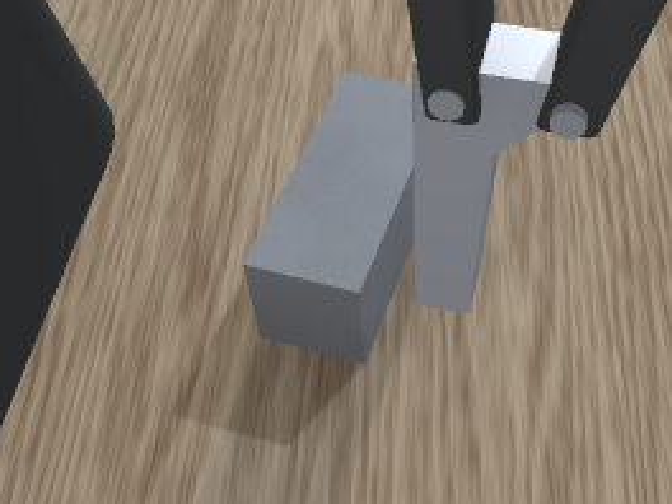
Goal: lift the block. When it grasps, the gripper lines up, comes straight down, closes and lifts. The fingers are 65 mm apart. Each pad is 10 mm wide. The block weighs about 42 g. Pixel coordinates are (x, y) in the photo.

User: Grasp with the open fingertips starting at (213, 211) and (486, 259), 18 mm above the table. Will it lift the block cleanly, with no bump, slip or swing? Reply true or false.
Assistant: true
